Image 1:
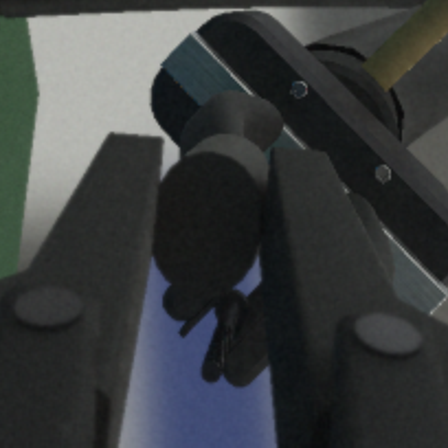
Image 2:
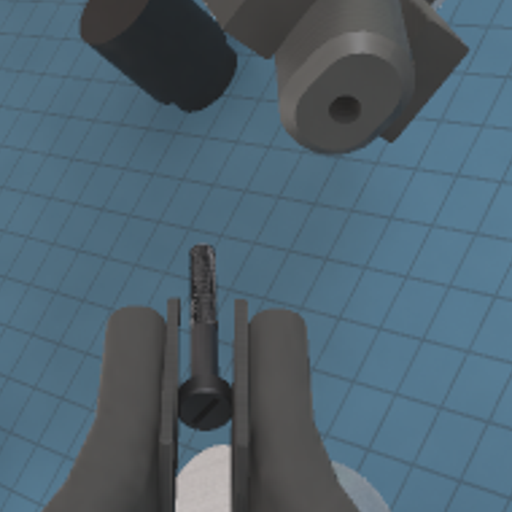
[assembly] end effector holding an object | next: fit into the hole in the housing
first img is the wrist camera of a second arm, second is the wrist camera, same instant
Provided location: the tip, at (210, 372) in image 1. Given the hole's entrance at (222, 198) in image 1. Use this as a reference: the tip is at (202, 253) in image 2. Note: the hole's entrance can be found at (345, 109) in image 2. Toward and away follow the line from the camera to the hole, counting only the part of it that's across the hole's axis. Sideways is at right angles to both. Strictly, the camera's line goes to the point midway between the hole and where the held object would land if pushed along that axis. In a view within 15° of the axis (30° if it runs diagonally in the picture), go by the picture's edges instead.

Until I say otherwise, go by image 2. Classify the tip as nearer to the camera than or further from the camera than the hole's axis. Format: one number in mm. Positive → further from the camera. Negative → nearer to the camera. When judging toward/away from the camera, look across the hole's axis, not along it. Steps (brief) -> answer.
Image 2: tip at (202, 253), hole at (345, 109)
Image 1: tip at (210, 372), hole at (222, 198)
Let g be the gap along the axis, d the offset away from image 2's camera, and s the offset to the right in image 2
s ≈ -16.8 mm
In image 2 it looks 13.5 mm out along the axis: 0.51 g + 0.86 d + 0.08 s = 13.5
In image 1 it looks -19.4 mm out along the axis: 0.23 g - 0.93 d + 0.28 s = -19.4
Solving: g = 1.7 mm, d = 16.2 mm
Answer: 16.2
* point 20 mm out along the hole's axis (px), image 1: (238, 173)
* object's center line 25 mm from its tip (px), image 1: (231, 310)
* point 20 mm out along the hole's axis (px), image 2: (360, 212)
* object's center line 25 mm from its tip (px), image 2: (205, 396)
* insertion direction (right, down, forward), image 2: [-0.05, -0.58, 0.81]
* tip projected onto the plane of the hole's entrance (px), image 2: (202, 243)
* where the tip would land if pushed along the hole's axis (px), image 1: (208, 378)
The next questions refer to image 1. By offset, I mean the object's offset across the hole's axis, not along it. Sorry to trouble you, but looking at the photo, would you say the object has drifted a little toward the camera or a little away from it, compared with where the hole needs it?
away
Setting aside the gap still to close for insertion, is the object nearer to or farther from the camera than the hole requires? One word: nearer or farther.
farther
